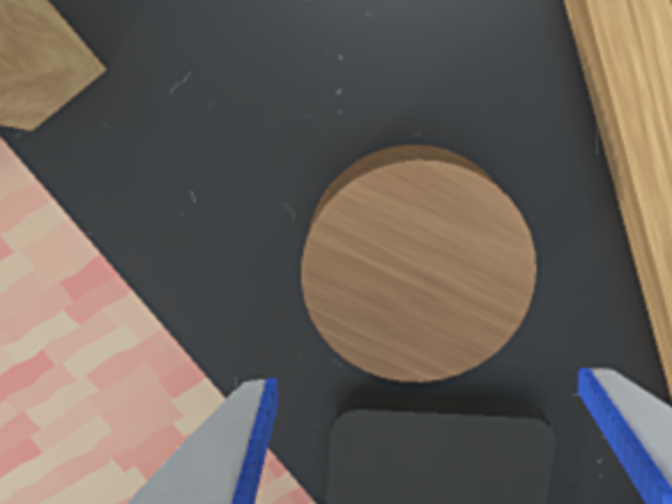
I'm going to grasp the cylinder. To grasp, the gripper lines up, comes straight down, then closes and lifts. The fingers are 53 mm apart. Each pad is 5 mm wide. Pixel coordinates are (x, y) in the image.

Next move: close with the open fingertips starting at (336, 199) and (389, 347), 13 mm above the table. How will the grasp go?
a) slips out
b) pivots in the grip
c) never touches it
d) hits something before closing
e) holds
d
